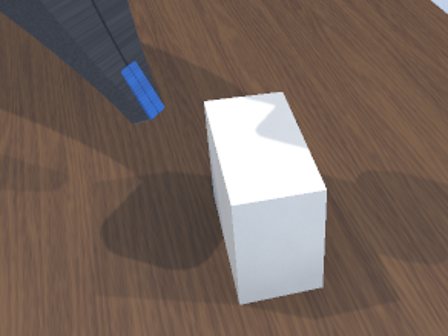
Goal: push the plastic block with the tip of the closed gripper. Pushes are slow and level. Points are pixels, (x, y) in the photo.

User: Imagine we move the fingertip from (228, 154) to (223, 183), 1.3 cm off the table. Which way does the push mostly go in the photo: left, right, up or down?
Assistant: down

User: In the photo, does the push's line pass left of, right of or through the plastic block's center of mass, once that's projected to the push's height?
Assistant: Left of it

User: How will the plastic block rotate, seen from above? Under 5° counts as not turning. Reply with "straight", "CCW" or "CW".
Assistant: CCW
